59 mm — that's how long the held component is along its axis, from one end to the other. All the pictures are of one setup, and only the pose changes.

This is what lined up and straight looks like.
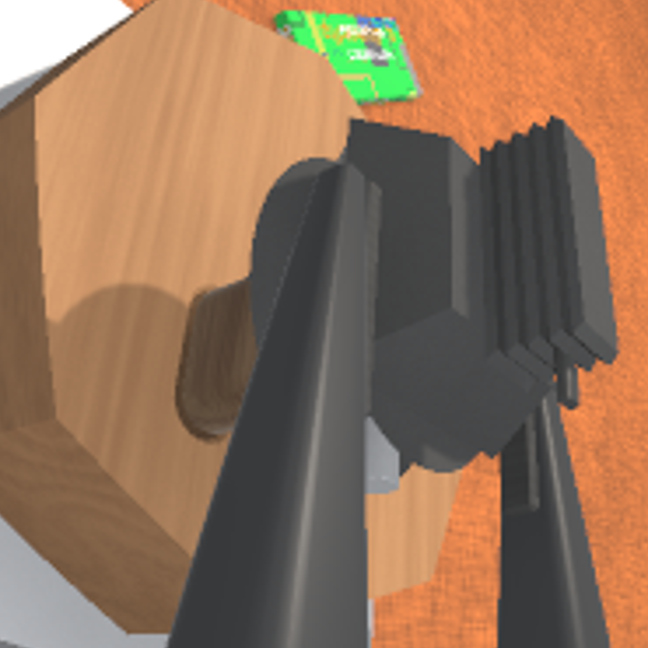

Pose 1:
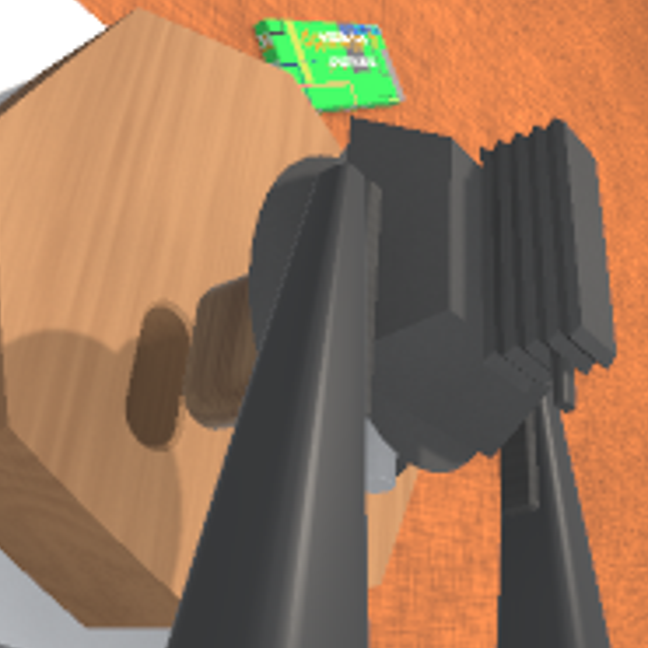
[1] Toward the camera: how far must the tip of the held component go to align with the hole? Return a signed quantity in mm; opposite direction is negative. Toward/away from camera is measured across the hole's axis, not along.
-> +0.1
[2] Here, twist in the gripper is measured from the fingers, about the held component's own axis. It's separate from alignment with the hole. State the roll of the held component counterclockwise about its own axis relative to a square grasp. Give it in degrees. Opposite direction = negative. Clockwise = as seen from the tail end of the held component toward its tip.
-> 0
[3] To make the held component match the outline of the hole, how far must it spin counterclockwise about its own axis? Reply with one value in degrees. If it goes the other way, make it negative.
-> 0
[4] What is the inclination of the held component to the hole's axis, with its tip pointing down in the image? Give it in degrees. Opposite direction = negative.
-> 0
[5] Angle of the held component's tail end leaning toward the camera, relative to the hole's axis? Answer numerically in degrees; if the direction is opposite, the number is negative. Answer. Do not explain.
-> 0

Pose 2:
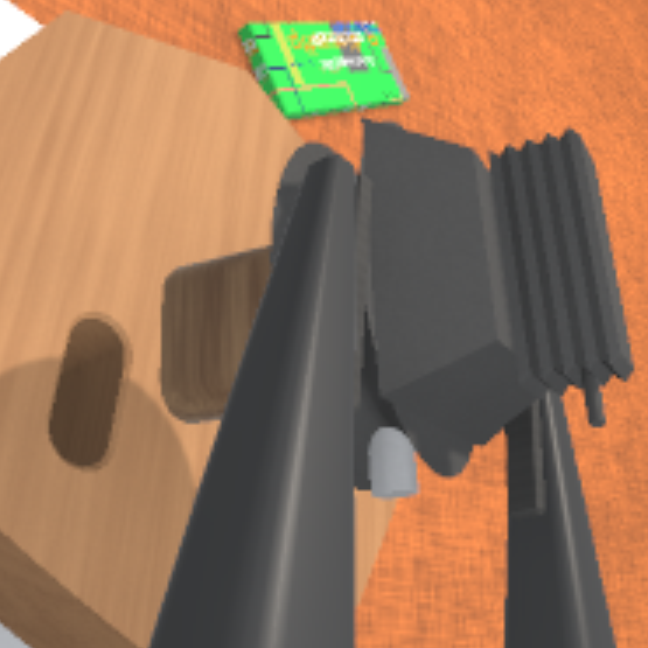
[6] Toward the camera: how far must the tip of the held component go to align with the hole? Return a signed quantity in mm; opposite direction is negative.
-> +7.0
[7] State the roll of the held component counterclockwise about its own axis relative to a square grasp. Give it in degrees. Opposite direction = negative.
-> +12
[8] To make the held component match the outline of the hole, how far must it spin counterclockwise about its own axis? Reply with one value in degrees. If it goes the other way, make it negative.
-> -12
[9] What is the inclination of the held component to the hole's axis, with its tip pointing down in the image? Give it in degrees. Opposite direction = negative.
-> -11
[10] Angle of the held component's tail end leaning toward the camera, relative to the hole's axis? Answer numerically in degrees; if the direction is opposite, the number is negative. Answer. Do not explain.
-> -14

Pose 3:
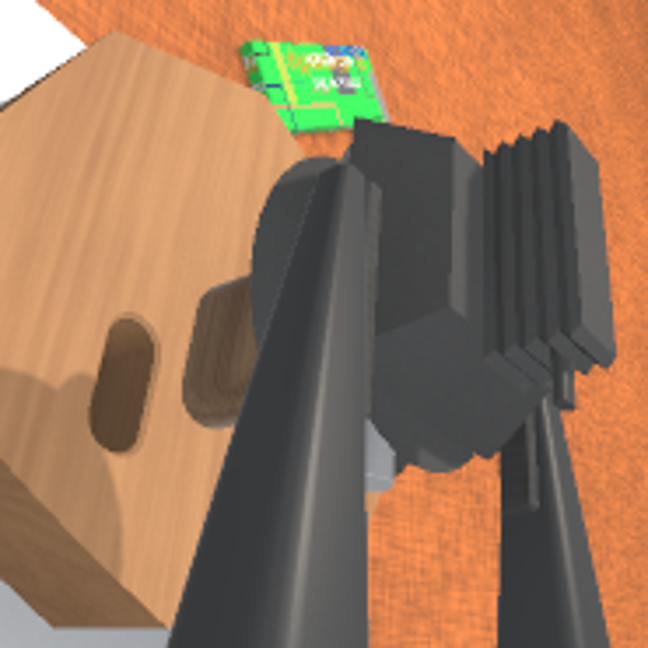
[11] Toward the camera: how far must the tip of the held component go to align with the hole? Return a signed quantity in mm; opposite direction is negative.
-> 0.0
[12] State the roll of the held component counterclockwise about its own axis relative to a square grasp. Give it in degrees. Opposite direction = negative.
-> -1
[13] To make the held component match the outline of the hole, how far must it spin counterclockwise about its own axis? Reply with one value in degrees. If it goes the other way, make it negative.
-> 0
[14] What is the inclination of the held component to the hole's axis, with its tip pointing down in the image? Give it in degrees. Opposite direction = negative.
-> 0
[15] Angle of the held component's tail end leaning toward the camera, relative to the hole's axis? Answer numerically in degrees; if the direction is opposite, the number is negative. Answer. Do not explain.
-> 0

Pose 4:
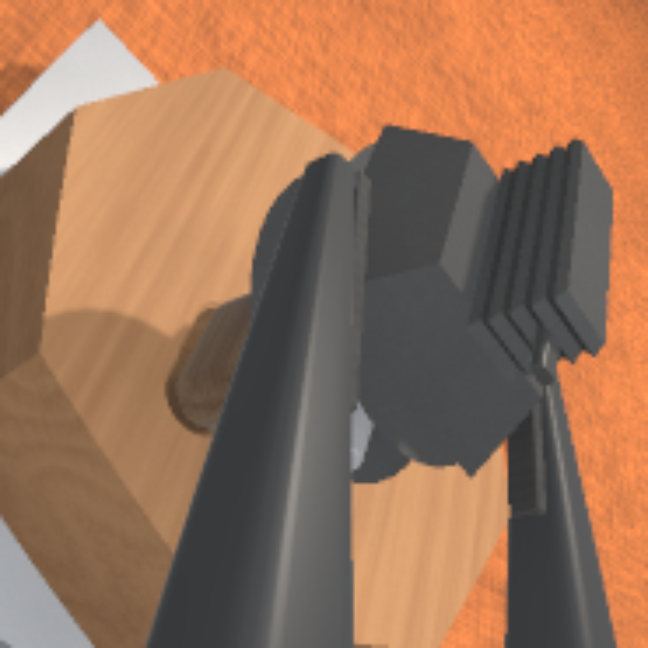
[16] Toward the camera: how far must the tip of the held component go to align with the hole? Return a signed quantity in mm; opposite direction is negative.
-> -2.4
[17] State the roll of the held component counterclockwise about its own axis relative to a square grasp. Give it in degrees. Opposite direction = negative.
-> -19
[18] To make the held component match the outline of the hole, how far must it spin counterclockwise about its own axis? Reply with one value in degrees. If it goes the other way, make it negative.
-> +1
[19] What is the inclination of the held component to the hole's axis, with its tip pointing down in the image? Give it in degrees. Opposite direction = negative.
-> -8
